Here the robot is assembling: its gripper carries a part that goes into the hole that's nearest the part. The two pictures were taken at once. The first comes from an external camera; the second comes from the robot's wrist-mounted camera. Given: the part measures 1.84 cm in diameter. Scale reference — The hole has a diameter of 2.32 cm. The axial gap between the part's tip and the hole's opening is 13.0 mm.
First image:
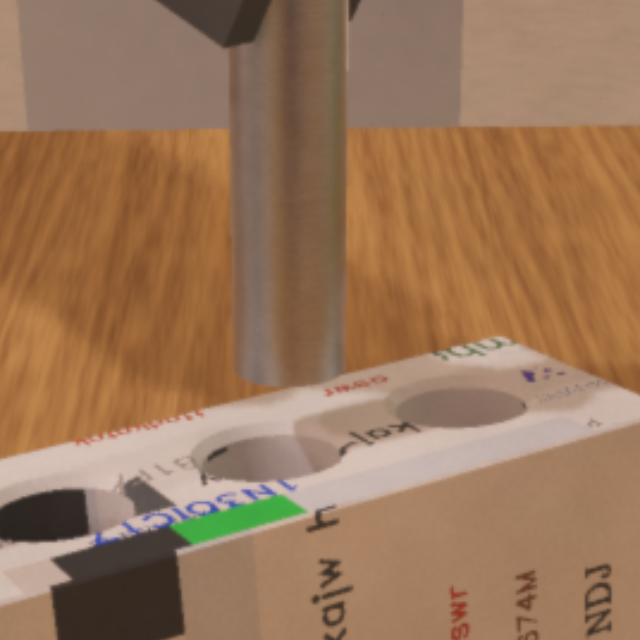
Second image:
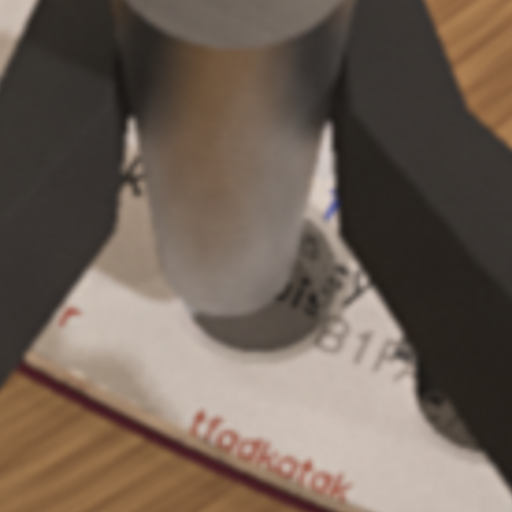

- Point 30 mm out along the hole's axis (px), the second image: x=273, y=234
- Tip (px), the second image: x=226, y=251
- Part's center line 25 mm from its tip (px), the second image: x=228, y=198
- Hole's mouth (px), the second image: x=259, y=274

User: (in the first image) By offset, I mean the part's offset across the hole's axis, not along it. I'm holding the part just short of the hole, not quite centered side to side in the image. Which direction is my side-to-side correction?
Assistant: Leftward.

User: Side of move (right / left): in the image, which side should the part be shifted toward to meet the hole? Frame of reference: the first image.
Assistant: Left
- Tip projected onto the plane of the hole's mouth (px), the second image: x=223, y=267
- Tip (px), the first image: x=288, y=367
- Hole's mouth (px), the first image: x=271, y=450
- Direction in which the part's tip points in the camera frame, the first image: [-0.02, 0.93, 0.36]
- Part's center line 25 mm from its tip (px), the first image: x=288, y=219

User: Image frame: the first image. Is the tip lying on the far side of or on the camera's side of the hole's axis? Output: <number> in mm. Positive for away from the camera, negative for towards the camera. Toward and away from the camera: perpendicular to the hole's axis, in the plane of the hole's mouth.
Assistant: 3.4
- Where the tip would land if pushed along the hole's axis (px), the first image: x=294, y=441

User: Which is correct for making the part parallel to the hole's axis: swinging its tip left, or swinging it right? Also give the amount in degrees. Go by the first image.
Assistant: 4° right
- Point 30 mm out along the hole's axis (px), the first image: x=257, y=274

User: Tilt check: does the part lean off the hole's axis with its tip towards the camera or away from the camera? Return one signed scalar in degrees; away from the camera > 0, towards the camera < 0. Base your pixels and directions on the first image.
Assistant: 1

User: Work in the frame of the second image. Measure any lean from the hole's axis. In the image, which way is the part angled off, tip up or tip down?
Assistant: Tip down

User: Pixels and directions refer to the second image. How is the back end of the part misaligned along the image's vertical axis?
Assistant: Tilted up
